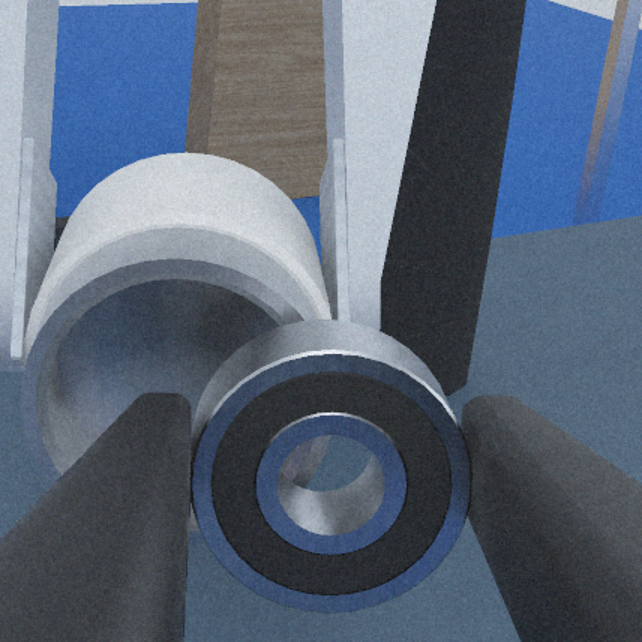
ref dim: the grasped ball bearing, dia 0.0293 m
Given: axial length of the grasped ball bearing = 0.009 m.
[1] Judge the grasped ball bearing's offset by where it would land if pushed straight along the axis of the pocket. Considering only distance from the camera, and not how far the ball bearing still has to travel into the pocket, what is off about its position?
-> It is too far from the camera
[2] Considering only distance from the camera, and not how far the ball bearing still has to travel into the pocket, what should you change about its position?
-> Move it closer to the camera
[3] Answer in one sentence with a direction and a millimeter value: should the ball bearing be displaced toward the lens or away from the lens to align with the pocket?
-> It should be displaced 3.8 mm toward the lens.
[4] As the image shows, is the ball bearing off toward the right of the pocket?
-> Yes
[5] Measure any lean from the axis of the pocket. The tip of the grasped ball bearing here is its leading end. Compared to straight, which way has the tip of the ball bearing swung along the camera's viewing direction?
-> Away from the camera
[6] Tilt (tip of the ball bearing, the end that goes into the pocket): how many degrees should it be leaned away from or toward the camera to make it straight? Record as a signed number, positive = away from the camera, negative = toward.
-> -4°
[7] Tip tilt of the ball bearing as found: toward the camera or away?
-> As found, the tip is tilted 4° away from the camera.
